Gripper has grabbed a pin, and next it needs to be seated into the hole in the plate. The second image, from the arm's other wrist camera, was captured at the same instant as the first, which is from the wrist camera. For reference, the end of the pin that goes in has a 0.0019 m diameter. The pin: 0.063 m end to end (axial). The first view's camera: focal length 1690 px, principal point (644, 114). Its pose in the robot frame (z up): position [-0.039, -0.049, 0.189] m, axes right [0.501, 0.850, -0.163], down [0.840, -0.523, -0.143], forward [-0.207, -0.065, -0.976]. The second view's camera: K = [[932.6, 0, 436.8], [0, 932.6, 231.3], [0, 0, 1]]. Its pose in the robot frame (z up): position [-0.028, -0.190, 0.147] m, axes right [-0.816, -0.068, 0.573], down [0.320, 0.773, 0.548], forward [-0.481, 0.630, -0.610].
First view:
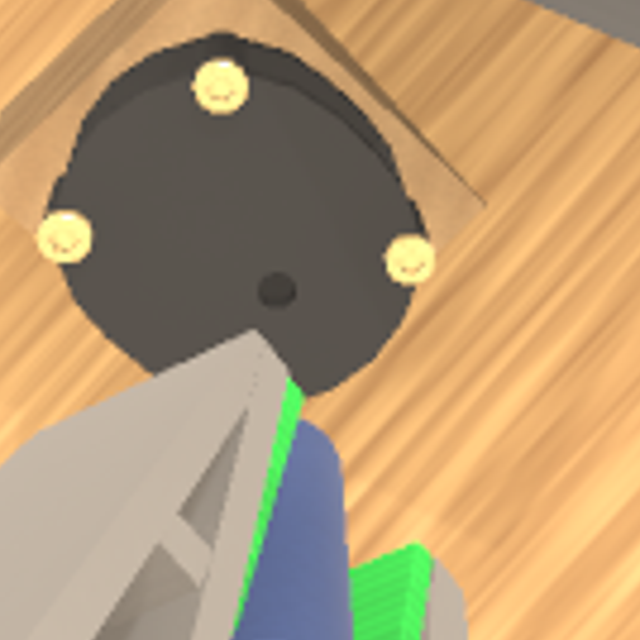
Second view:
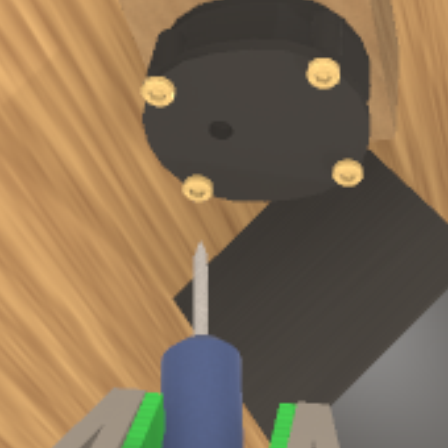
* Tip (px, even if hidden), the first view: (278, 398)
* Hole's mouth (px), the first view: (277, 290)
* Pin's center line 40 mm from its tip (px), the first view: (270, 577)
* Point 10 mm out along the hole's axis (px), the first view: (280, 328)
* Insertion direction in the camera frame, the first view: [-0.23, -0.27, 0.93]
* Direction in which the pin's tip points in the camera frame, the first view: [-0.20, -0.13, 0.97]
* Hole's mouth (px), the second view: (220, 130)
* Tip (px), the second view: (200, 241)
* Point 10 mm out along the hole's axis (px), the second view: (212, 170)
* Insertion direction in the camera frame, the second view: [-0.03, -0.72, 0.69]
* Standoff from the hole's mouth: 26.1 mm
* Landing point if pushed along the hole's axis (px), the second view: (223, 128)
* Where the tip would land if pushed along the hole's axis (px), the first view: (270, 290)
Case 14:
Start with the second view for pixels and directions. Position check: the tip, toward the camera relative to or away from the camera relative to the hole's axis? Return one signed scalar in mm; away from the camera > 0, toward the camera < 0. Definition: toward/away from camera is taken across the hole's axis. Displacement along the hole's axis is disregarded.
-0.6
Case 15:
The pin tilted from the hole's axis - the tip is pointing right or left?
Left
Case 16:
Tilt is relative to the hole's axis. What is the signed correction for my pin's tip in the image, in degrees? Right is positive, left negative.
8°
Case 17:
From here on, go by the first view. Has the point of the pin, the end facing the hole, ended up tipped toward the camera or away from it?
Away from it
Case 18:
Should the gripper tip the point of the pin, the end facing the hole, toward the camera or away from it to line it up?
Toward the camera
